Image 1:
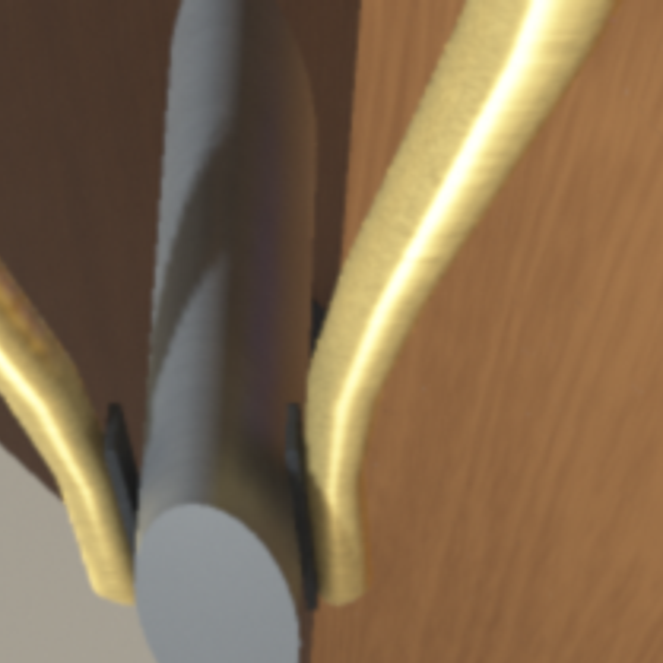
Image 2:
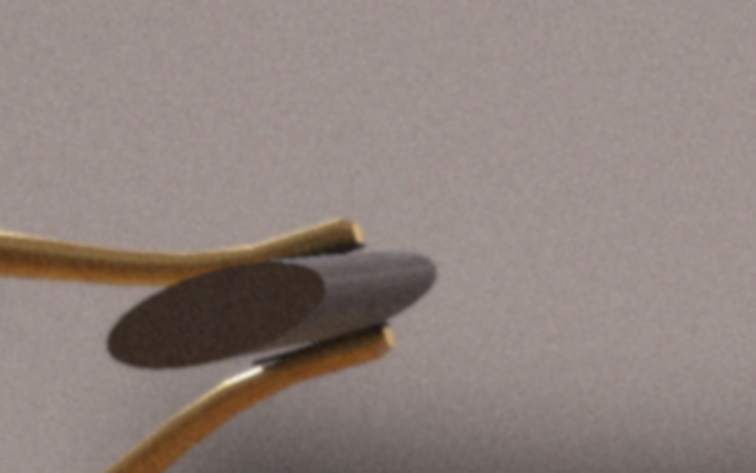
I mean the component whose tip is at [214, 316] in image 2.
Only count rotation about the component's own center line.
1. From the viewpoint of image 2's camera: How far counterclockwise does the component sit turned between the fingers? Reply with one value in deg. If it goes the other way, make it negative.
0
